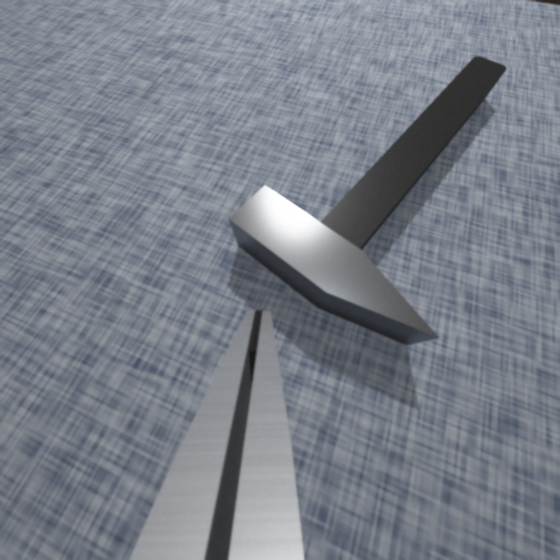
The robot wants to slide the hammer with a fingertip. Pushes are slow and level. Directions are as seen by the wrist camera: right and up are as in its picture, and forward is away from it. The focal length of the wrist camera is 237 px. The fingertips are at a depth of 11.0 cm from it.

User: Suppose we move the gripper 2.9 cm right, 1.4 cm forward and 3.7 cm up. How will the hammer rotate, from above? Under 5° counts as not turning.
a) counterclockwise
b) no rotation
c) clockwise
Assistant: b

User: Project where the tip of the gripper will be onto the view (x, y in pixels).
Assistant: (317, 251)
